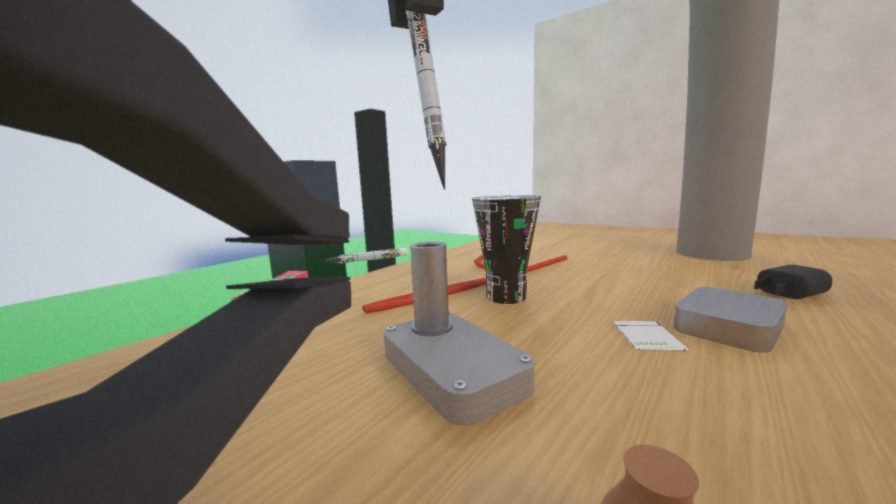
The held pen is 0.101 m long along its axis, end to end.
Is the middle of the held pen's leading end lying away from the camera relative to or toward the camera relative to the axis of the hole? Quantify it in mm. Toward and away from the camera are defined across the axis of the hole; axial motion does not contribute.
Can't tell exactly from this view: probably between 3 mm toward and 9 mm away. I'd look again from closer, or from another side.
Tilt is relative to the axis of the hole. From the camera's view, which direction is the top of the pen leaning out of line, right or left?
Left
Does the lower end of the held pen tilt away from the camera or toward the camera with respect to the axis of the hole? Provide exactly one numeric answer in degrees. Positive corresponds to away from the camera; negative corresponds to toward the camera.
-13.9
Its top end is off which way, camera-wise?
Away from the camera.
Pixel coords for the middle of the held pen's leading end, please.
(444, 189)
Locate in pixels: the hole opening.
(428, 244)
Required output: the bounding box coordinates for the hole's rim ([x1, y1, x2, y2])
[415, 242, 440, 247]
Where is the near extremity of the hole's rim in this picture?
(427, 247)
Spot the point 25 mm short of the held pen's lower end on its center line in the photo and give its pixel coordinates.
(436, 141)
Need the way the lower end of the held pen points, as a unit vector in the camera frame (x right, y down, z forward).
[0.16, 0.99, -0.03]
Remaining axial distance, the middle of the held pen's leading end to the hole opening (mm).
27 mm
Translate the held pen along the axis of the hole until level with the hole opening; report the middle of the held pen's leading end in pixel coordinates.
(446, 242)
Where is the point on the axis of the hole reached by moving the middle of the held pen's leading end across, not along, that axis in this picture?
(425, 190)
